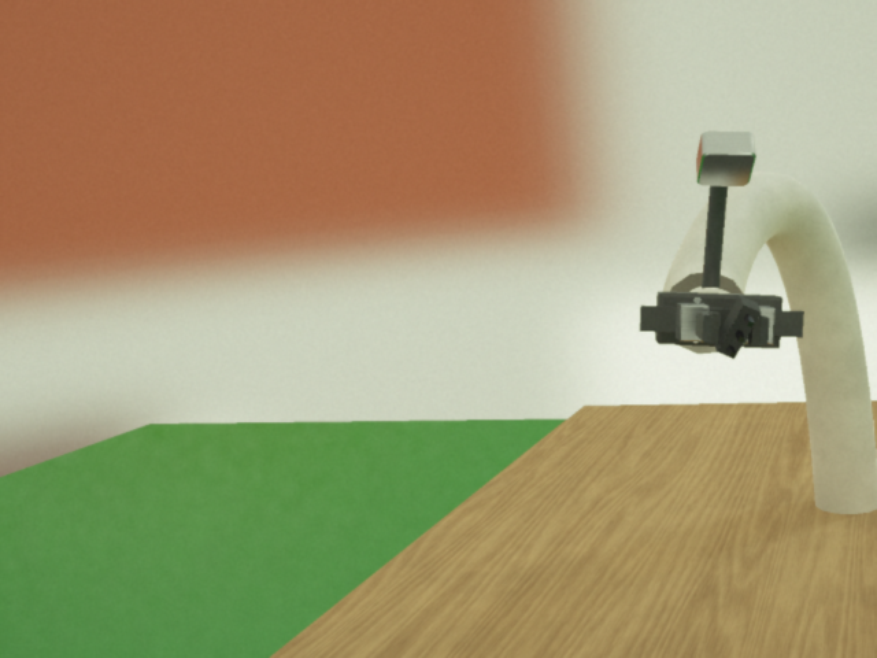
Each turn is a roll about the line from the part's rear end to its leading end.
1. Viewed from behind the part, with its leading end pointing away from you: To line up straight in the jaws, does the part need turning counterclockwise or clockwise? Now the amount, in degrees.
clockwise, 23°
